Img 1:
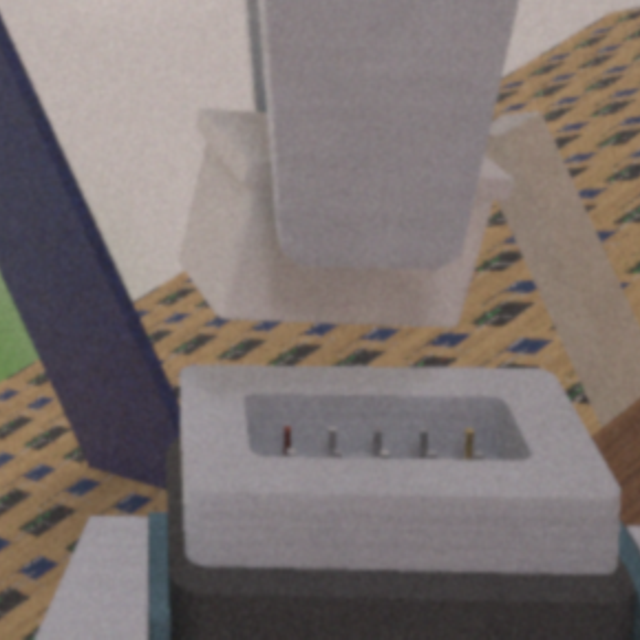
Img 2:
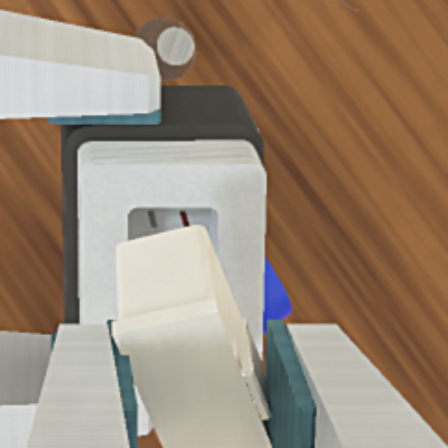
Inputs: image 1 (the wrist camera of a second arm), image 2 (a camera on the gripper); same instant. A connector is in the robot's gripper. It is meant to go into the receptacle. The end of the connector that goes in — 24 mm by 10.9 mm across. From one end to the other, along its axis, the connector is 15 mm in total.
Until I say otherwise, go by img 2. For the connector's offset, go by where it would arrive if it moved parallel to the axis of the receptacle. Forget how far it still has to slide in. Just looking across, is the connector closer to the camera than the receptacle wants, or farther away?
closer
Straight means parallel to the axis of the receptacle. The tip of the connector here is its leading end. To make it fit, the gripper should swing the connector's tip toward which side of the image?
Left
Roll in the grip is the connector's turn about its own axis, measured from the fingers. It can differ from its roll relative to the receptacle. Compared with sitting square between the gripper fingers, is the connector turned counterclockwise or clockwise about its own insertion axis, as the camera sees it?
Counterclockwise
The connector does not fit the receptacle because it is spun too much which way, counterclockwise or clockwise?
counterclockwise
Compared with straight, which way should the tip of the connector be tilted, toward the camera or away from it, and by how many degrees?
Away from the camera, 11°
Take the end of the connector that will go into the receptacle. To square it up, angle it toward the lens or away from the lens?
Away from the lens
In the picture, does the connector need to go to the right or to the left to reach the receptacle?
It needs to go to the left.
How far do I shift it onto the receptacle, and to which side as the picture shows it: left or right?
2 mm to the left
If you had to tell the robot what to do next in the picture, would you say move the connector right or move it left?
I'd say move it left.
